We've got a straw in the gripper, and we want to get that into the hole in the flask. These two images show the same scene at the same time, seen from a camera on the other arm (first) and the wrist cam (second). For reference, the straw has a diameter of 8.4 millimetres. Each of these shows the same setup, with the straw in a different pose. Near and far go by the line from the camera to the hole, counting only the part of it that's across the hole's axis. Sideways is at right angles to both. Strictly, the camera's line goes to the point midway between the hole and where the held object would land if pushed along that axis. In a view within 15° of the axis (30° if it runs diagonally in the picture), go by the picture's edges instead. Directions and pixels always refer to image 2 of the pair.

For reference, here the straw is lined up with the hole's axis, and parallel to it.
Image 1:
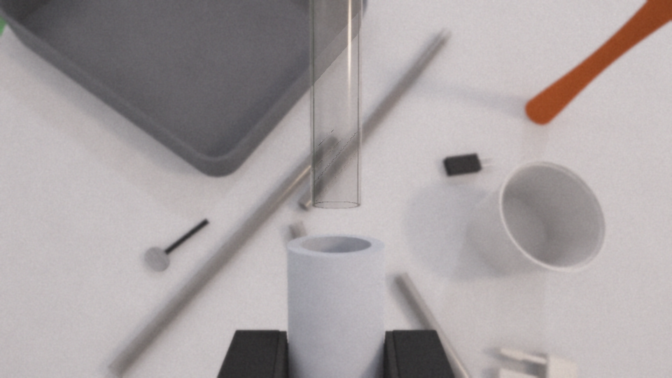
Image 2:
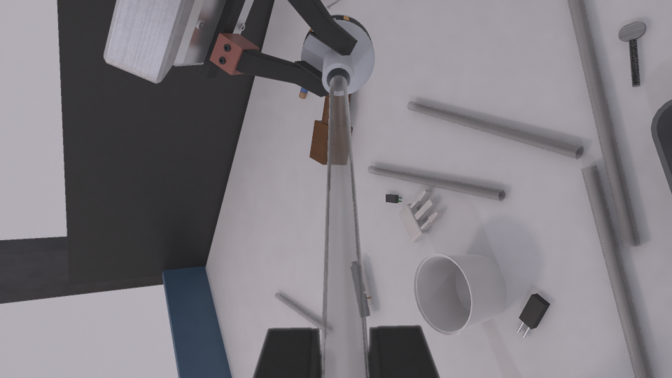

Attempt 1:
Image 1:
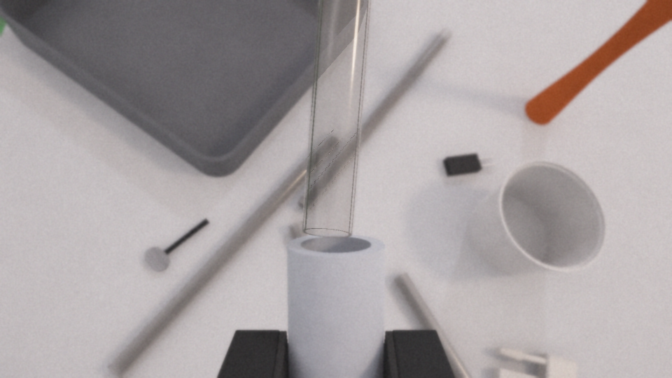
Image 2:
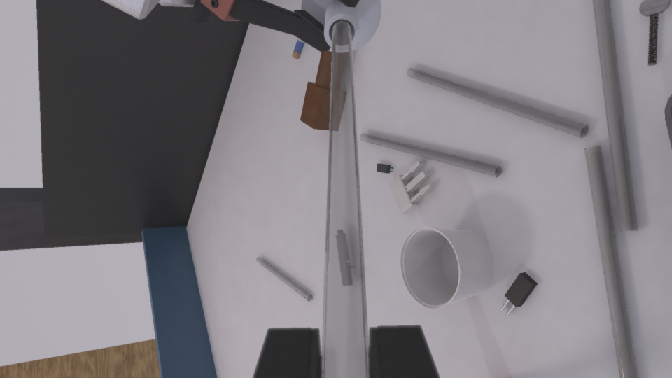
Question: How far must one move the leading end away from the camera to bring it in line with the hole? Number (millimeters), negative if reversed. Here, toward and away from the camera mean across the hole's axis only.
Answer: 1.8

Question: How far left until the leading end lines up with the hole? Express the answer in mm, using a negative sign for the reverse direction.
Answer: 0.1

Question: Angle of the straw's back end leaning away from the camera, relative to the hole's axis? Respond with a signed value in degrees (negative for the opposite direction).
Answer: 5.2

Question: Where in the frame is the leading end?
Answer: (342, 30)

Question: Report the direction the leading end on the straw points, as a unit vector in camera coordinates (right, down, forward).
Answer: [0.01, -0.65, 0.76]

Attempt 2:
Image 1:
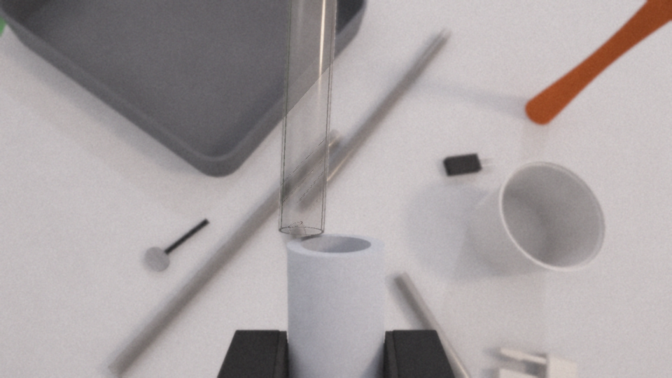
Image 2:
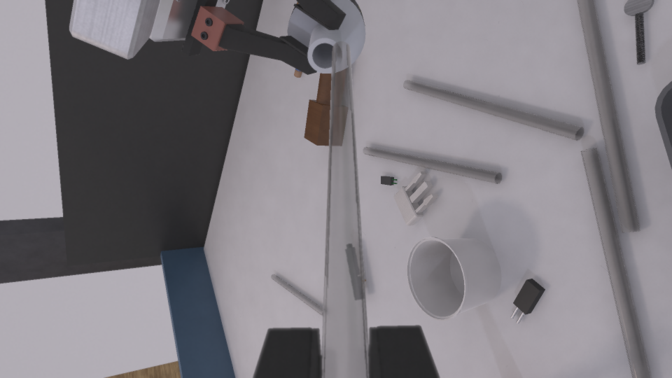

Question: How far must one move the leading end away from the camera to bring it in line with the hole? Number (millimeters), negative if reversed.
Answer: 3.2

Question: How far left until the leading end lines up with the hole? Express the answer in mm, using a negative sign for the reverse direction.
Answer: 7.6

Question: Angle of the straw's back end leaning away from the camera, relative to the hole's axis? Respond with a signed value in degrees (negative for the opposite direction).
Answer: 3.4

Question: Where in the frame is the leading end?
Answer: (341, 50)

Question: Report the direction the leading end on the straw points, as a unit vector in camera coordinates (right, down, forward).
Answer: [0.01, -0.61, 0.79]

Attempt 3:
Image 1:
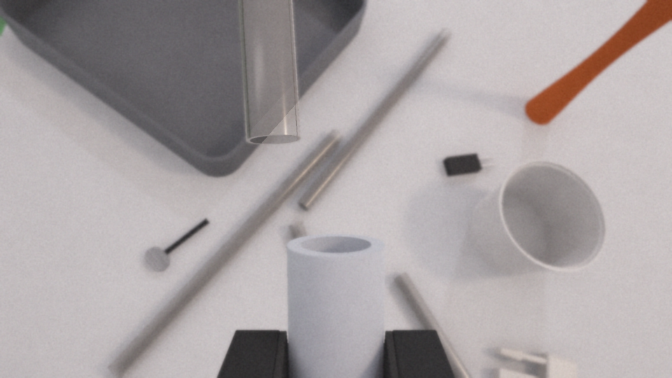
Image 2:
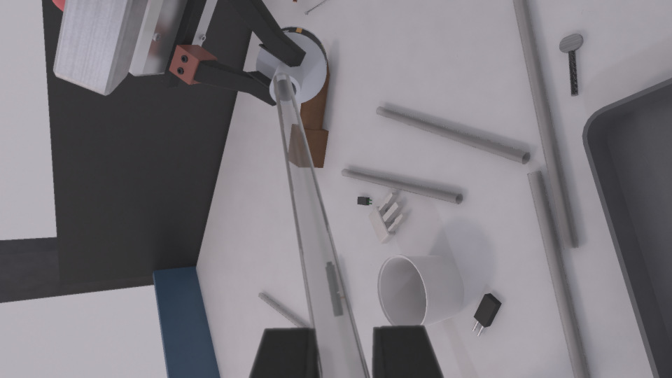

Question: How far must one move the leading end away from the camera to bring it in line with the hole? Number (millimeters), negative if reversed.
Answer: 10.0

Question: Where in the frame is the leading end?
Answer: (281, 81)

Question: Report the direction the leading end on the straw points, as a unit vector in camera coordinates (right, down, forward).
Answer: [-0.17, -0.52, 0.83]

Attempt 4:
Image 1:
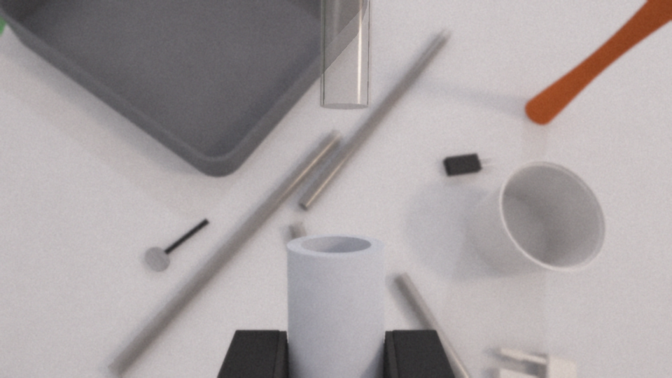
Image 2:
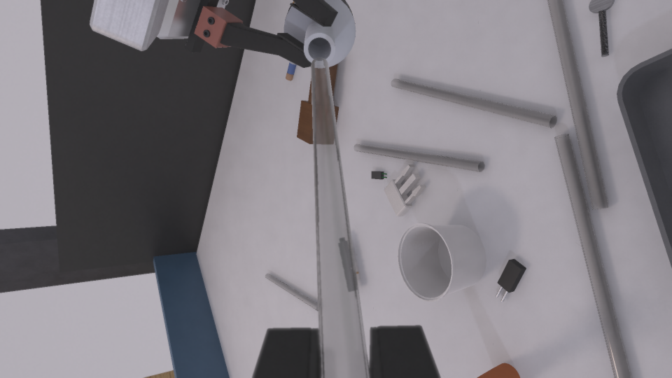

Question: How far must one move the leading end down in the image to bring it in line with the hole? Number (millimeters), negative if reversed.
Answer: -1.9

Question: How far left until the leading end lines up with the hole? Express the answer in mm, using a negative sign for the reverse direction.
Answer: 0.2

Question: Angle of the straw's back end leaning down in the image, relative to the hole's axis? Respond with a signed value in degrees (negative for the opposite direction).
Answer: 1.8

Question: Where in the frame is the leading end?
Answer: (319, 66)

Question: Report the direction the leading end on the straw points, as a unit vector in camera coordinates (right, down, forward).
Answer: [-0.06, -0.57, 0.82]

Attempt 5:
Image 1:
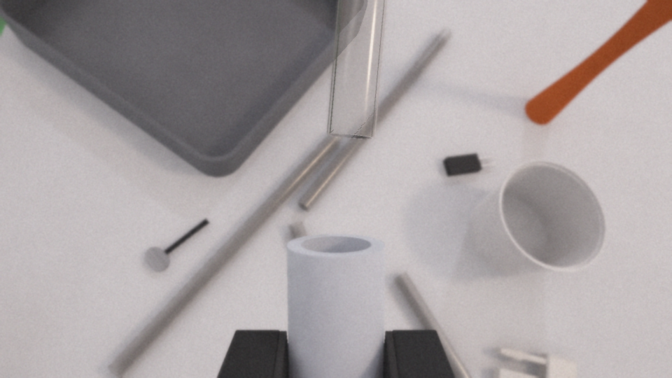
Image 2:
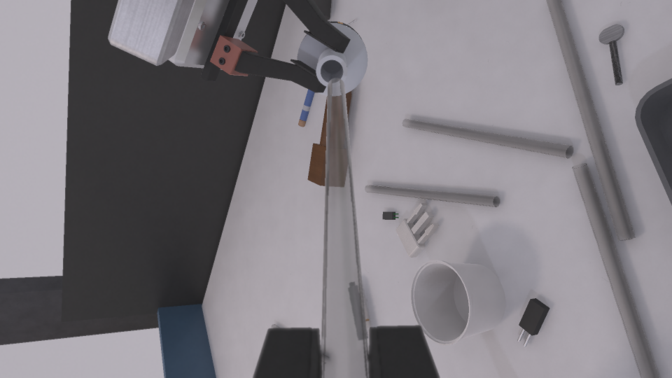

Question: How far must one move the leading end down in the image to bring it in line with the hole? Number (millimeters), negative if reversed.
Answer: -4.1

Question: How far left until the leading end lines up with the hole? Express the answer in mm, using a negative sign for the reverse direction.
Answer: 2.3

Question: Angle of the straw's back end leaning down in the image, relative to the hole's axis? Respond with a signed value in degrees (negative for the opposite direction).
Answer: 6.1

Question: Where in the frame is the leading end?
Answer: (336, 86)

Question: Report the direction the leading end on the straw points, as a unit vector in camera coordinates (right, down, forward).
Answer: [-0.01, -0.51, 0.86]
